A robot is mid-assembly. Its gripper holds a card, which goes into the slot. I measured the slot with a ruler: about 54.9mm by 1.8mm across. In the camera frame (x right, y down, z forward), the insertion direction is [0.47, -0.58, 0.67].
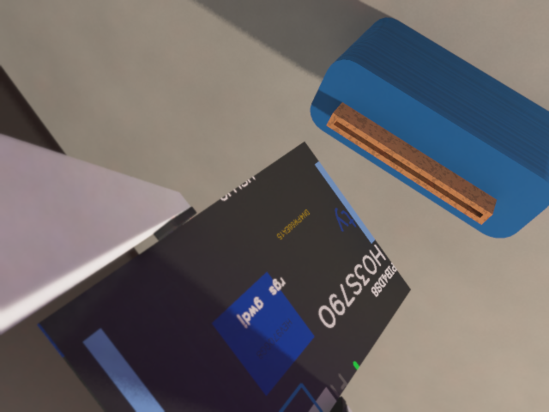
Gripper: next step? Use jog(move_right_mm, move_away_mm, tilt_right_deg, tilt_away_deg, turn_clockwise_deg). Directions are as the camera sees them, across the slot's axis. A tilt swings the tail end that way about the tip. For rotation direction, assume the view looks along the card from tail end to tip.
jog(5.6, -5.6, 8, 4, -20)
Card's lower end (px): (357, 216)
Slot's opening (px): (406, 168)
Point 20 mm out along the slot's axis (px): (387, 204)
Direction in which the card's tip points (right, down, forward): [0.57, -0.46, 0.68]
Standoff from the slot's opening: 24.6 mm
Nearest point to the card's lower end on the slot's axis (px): (381, 213)
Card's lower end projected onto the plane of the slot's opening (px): (384, 172)
